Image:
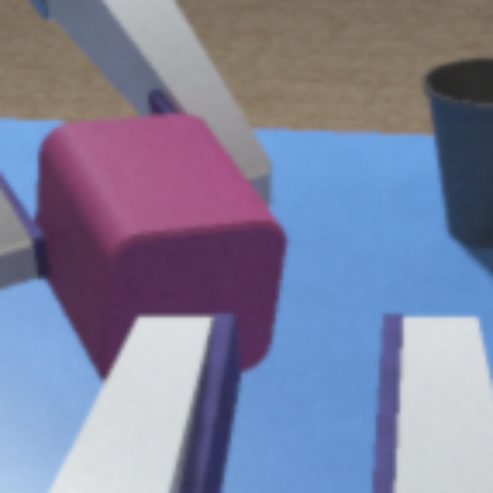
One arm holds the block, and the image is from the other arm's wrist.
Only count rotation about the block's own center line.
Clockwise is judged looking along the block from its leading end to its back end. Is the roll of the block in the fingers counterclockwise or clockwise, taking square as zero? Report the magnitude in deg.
Clockwise, 11°
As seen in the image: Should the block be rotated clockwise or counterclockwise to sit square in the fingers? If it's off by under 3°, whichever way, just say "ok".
Counterclockwise
